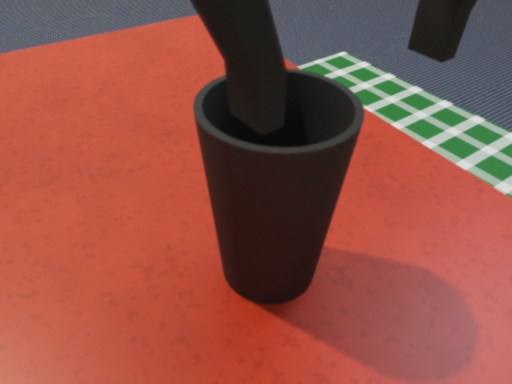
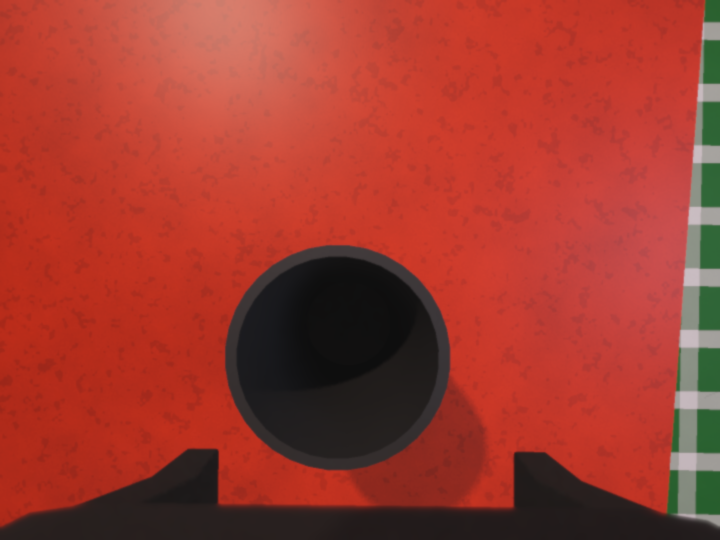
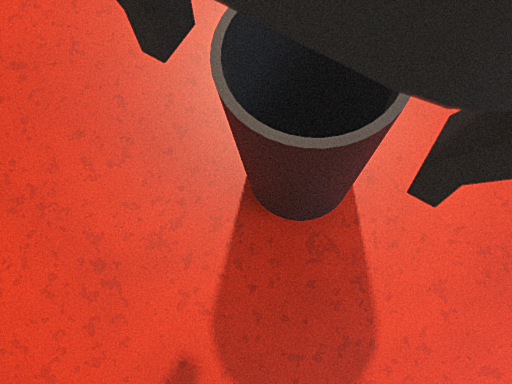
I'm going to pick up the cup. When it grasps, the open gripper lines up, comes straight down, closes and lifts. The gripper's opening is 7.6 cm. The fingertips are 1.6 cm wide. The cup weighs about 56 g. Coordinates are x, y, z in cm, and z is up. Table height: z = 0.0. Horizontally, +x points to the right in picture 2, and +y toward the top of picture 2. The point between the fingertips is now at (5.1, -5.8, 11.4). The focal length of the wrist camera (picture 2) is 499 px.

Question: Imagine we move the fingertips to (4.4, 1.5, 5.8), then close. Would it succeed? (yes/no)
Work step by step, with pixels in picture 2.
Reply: Open fingertips: (242, 217) and (447, 218)
Their height above the table: 5.8 cm
Way in: clear.
Between the pads: nothing. They close 0.4 cm to the side of it.
Answer: no

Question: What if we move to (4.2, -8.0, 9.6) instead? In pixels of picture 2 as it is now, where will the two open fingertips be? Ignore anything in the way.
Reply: (203, 525) and (461, 528)

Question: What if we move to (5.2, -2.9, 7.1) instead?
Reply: (256, 342) and (477, 343)

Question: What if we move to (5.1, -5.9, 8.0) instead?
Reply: (249, 437) and (482, 439)

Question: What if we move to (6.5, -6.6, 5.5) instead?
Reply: (301, 433) and (503, 435)

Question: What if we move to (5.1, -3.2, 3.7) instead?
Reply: (273, 337) and (458, 338)

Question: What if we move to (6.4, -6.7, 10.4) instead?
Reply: (275, 494) and (547, 497)
